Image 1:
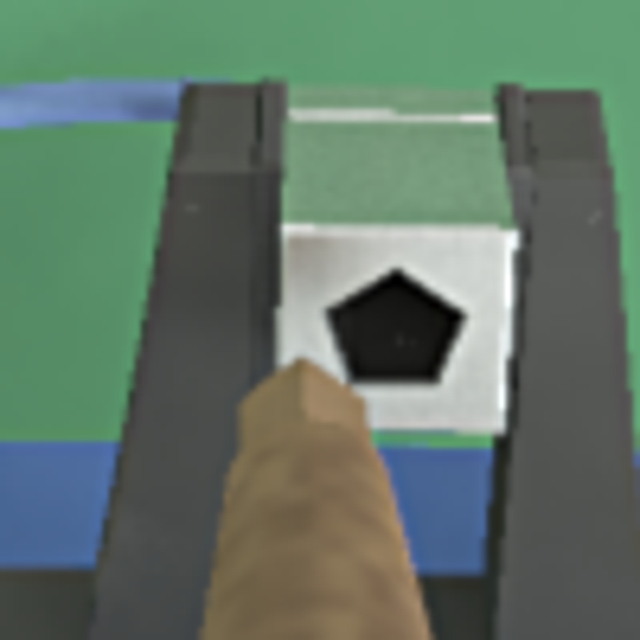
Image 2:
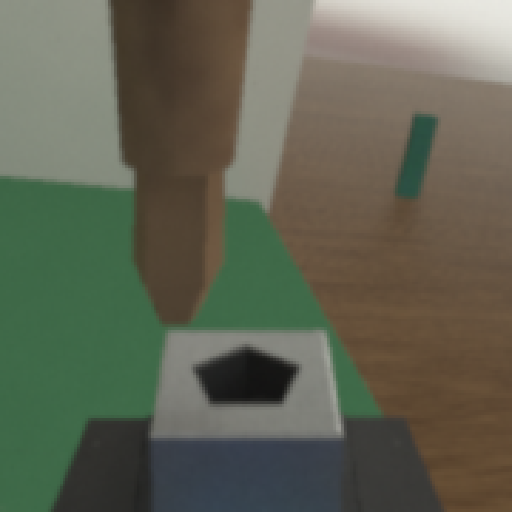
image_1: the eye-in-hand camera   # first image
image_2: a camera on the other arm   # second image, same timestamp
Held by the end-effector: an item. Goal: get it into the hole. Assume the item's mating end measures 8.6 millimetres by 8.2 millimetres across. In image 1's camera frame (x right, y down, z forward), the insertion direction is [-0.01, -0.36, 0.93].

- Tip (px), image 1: [302, 379]
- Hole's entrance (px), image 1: [394, 333]
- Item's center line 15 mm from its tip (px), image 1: [307, 507]
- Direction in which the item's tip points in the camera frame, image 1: [-0.05, -0.32, 0.95]
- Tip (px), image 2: [175, 317]
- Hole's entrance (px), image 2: [246, 376]
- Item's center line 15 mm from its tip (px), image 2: [178, 166]
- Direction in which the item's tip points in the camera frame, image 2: [-0.03, 0.98, 0.18]
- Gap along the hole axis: 6.2 mm
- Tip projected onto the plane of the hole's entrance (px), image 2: [177, 376]
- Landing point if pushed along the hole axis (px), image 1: [303, 331]
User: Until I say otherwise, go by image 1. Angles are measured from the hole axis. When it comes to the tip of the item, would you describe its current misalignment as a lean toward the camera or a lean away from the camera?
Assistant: Away
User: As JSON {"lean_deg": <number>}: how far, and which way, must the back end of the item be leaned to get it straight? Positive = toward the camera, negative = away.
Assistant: {"lean_deg": -2}
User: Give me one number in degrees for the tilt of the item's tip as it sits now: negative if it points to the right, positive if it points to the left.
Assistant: +2°
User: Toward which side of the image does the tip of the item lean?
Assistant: Left
